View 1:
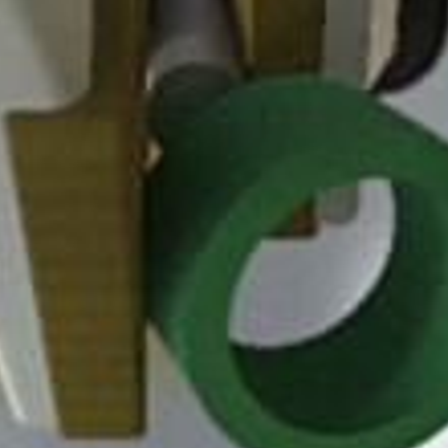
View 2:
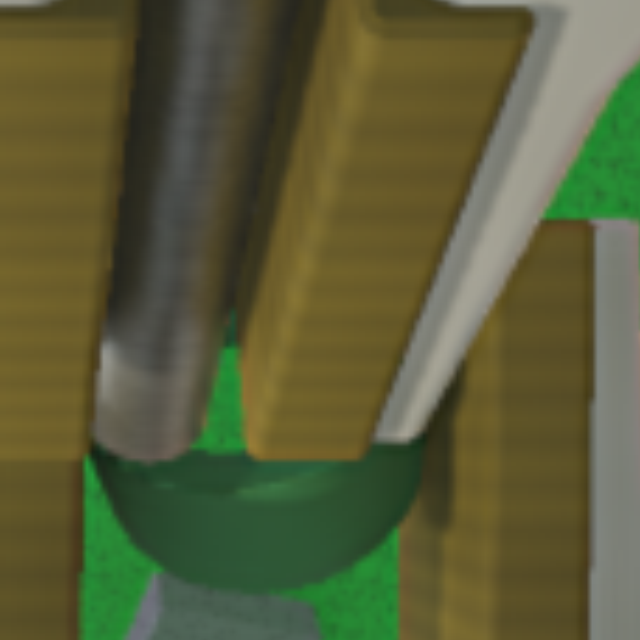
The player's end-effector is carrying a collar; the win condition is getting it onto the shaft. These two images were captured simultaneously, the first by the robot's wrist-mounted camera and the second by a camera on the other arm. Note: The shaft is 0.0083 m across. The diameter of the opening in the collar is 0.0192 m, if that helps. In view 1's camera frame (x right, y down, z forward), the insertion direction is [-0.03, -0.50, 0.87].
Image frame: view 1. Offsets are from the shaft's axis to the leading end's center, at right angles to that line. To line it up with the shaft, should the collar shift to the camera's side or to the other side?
the camera's side

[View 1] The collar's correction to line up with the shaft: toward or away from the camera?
Toward

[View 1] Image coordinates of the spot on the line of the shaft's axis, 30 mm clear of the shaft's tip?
(205,245)

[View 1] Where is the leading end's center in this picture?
(283,236)

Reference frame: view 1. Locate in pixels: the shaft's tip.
(196,114)

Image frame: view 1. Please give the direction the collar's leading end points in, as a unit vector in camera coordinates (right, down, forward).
[-0.28, -0.48, 0.83]

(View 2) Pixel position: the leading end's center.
(233,332)

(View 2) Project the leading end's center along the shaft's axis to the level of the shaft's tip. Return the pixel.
(241,298)

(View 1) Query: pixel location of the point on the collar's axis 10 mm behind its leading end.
(328,281)

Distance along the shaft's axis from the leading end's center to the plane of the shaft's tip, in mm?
4 mm

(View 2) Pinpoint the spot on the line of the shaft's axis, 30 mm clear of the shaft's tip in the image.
(115,600)

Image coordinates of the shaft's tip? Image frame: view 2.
(146,407)

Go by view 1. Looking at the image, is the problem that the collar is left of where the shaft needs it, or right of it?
It's right of it.

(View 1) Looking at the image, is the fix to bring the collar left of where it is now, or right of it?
The fix is to bring it left.

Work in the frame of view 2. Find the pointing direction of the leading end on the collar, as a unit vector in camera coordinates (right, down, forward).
[-0.25, -0.47, -0.85]

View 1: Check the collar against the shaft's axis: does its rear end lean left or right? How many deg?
14 degrees right

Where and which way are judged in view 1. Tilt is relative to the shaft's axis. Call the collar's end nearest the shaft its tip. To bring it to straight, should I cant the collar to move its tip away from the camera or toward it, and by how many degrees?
Tip away from the camera, 3°

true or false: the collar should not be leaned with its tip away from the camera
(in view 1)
false

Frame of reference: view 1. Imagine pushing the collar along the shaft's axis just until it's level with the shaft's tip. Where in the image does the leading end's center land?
(279,219)

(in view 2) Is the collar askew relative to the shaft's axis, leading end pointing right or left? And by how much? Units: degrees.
14 degrees left

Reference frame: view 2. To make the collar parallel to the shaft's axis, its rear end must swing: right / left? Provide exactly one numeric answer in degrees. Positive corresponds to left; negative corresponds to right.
14
